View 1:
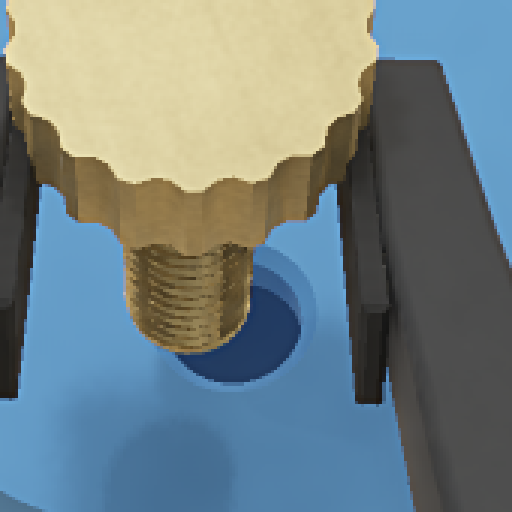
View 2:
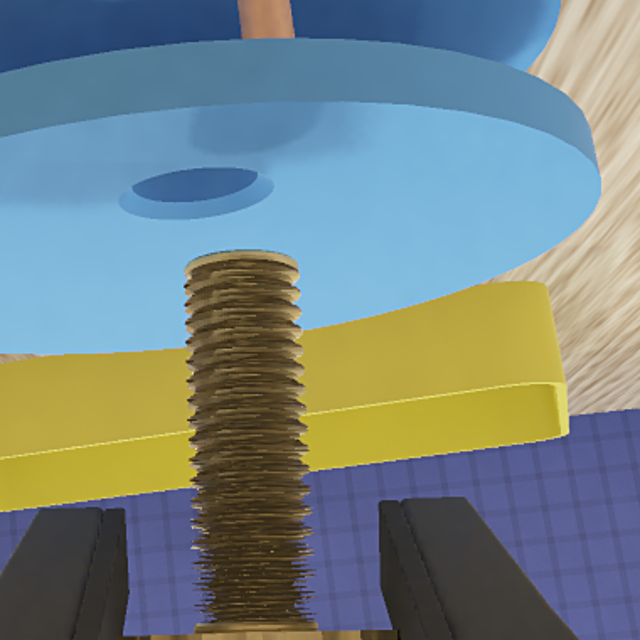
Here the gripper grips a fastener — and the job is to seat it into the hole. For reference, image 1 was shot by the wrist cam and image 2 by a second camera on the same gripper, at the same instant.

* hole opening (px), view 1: [232, 314]
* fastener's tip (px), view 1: [188, 299]
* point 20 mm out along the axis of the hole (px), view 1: [220, 210]
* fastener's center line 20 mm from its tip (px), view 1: [189, 192]
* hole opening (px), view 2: [196, 195]
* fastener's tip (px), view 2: [241, 265]
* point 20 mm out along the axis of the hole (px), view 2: [217, 382]
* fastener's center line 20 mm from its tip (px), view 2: [249, 465]
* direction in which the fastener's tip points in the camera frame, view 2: [-0.02, -0.95, 0.30]
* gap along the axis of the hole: 8.9 mm
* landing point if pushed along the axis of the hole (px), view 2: [231, 181]
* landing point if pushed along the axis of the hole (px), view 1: [194, 343]

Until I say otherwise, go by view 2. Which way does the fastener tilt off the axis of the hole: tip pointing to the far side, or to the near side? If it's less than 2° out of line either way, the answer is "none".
none

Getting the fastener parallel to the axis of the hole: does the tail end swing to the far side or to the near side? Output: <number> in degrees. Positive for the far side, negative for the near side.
0.9

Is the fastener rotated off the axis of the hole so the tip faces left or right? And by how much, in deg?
right, 4.3°

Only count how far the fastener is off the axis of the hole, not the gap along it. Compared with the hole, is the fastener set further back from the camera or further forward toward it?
Further forward
